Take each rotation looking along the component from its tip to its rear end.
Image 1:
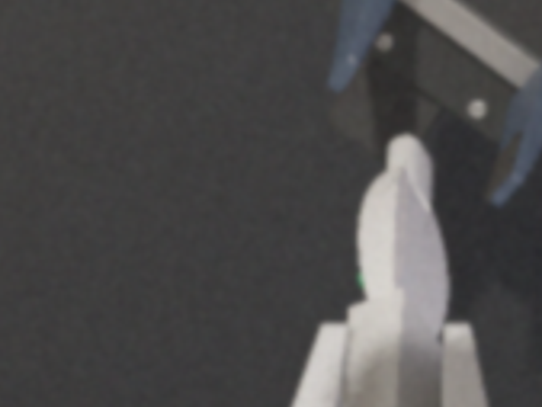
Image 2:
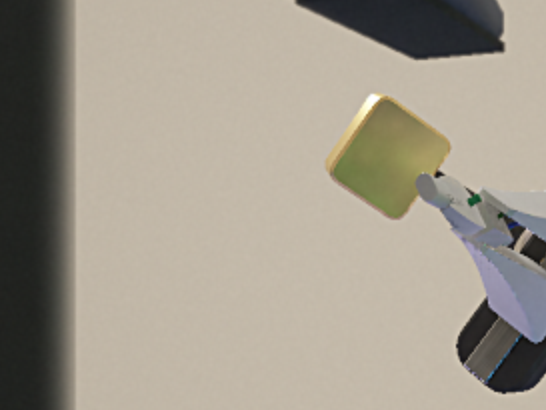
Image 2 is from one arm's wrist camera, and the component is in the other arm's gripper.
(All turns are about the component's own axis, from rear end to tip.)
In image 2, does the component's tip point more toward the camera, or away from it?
Toward
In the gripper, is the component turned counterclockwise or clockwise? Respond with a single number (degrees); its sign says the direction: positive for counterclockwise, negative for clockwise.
-26
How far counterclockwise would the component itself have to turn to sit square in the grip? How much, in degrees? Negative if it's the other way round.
26
